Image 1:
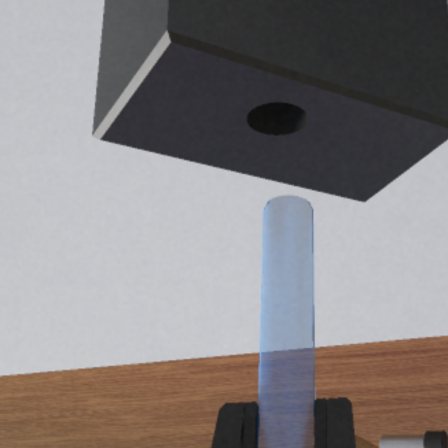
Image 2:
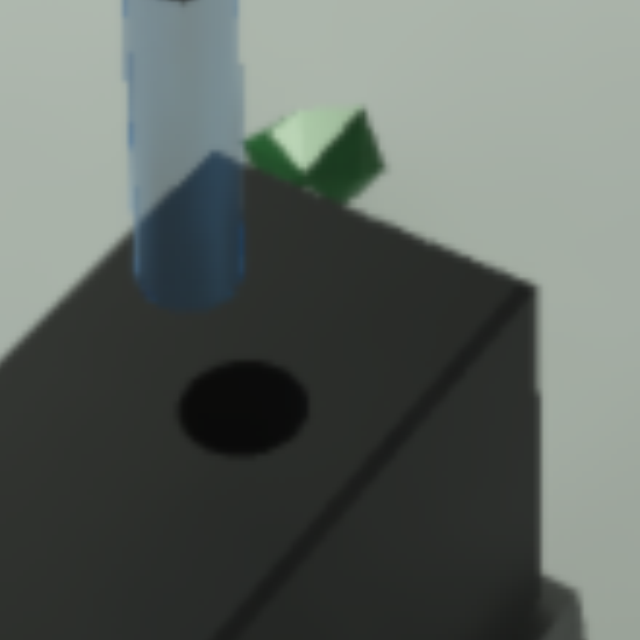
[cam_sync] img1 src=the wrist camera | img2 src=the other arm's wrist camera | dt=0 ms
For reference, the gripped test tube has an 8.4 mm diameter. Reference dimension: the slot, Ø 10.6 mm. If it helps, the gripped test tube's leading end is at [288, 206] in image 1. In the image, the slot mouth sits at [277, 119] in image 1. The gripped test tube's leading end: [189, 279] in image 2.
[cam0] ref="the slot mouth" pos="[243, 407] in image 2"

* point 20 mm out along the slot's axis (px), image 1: [280, 222]
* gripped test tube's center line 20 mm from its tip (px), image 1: [287, 316]
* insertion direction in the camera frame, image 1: [-0.09, -0.87, 0.48]
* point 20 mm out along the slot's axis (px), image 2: [227, 225]
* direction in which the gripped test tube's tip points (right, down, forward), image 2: [0.00, 0.81, 0.59]
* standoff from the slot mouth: 16 mm
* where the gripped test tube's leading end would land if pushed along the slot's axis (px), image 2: [203, 420]
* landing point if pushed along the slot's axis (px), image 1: [286, 128]
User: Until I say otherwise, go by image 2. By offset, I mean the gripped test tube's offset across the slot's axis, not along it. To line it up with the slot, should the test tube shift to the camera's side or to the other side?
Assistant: the other side
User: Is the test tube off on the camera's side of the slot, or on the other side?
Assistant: the camera's side
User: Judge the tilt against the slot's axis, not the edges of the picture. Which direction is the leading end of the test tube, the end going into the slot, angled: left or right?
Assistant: left
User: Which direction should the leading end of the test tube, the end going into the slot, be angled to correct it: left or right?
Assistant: right
